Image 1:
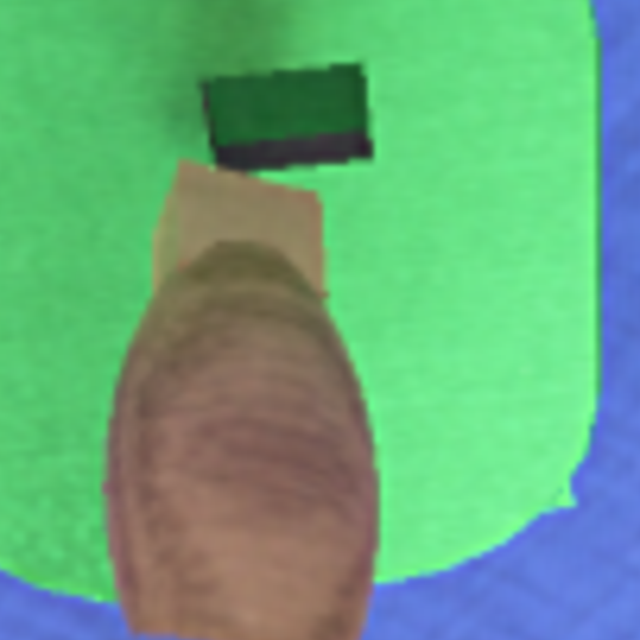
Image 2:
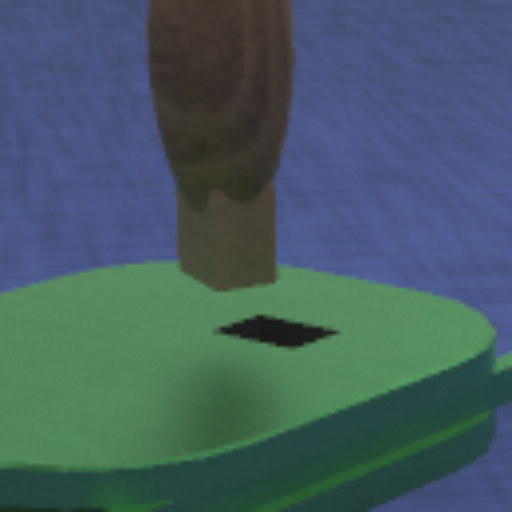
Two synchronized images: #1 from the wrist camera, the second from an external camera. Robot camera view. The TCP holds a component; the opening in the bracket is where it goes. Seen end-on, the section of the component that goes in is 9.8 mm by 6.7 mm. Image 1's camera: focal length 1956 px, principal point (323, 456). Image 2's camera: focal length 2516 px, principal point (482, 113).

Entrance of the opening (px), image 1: (288, 120)
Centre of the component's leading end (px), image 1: (235, 211)
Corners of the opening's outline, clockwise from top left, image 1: (199, 79), (364, 61), (374, 160), (215, 177)
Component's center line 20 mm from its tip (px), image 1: (240, 421)
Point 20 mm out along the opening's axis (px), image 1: (298, 308)
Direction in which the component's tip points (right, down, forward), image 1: [-0.05, -0.72, 0.70]
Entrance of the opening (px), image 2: (275, 331)
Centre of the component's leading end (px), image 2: (227, 277)
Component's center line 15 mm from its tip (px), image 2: (223, 135)
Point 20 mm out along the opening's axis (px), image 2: (274, 142)
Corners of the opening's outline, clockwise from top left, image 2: (209, 331), (260, 314), (342, 331), (292, 349)
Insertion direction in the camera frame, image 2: [-0.01, 0.98, 0.19]
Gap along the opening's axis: 5.8 mm
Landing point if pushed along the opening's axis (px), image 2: (227, 331)
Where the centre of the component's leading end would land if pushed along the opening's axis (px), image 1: (234, 161)
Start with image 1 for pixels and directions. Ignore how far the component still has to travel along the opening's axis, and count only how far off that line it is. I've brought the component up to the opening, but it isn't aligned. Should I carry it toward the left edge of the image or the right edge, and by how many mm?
The right edge, 3.8 mm
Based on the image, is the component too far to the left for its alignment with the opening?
Yes
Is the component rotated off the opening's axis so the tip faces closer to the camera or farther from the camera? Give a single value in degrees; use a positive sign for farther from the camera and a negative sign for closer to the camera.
-2
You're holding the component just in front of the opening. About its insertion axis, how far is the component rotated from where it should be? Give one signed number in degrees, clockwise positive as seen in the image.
+25°
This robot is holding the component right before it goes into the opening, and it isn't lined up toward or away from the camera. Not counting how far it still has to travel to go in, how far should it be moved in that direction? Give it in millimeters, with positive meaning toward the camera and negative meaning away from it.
+3.3 mm
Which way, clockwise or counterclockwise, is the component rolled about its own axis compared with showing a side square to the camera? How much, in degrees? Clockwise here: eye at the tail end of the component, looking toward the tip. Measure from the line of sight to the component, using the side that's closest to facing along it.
18° clockwise
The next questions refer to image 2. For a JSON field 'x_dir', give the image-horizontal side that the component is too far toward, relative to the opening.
left
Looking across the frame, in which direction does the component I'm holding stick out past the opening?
To the left.
